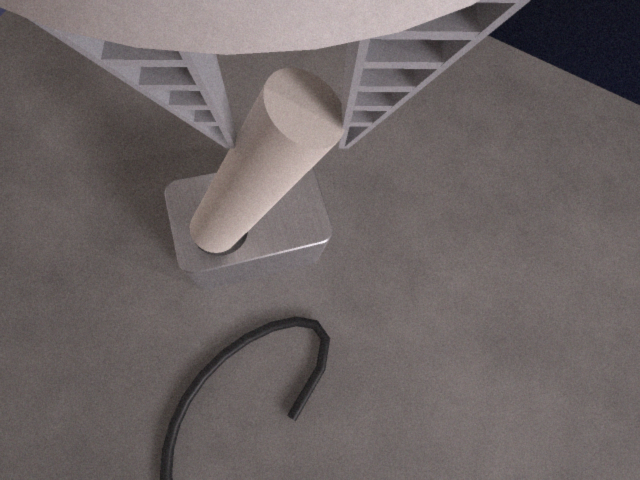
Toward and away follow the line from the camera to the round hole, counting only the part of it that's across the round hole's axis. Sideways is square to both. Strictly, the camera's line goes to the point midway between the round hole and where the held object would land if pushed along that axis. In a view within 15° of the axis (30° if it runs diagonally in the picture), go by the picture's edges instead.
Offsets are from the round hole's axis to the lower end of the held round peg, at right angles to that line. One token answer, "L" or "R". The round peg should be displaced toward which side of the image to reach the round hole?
R
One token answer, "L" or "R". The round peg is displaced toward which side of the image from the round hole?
L
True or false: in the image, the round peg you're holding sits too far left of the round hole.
True
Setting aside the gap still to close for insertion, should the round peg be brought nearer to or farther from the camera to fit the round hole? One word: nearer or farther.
farther
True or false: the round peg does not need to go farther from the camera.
False
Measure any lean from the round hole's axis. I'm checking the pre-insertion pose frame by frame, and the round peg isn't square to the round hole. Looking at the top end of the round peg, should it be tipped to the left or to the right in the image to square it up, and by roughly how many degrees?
To the left, about 18.4°
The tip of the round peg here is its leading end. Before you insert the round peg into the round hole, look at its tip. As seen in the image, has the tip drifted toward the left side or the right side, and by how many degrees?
The left side, 18.4 degrees
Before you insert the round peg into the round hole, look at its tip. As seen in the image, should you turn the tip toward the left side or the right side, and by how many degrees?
The right side, 18.4 degrees
